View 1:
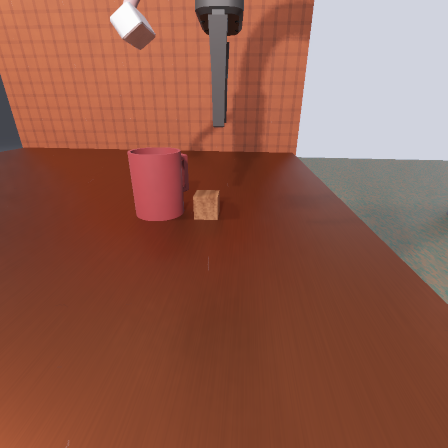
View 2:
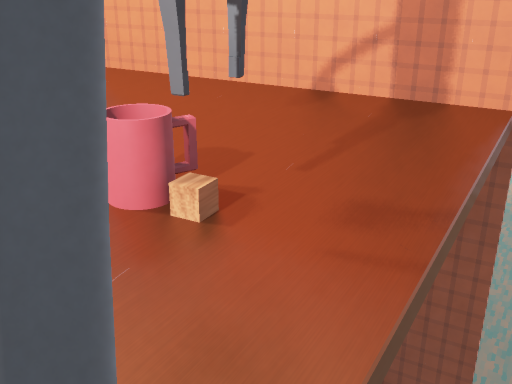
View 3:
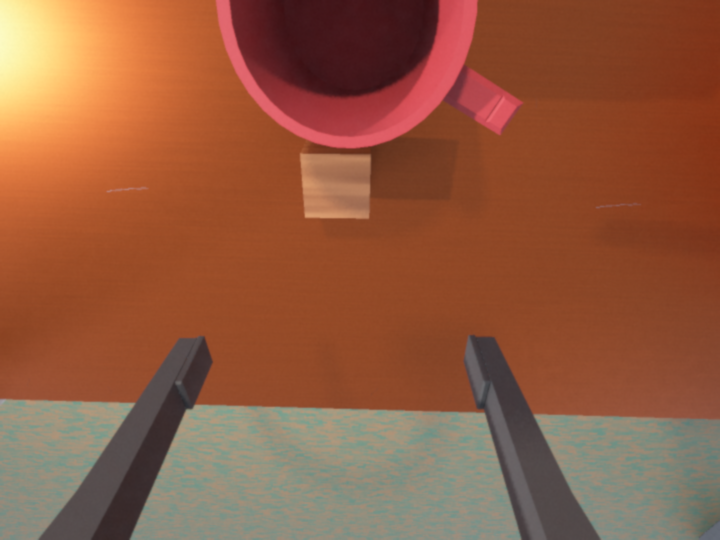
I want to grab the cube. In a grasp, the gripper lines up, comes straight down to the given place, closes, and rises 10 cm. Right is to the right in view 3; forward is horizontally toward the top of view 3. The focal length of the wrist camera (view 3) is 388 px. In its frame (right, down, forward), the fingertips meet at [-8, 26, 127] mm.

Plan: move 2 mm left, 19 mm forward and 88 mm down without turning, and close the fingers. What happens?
The fingers miss it, and close on air.

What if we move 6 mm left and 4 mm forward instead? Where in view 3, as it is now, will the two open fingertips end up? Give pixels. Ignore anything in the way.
[188, 339] and [449, 338]
